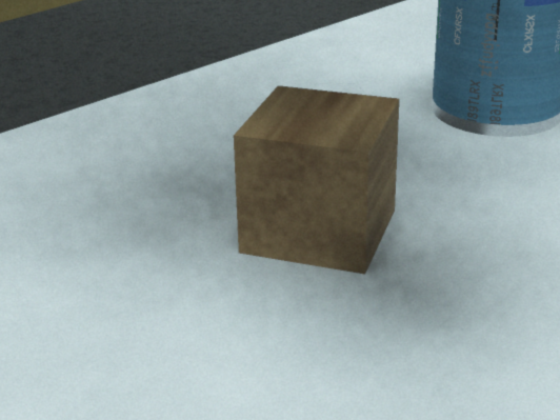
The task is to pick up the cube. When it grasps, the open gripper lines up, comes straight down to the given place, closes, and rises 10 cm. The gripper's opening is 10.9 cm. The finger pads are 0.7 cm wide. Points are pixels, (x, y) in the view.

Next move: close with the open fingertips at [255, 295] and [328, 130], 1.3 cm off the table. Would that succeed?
Yes.
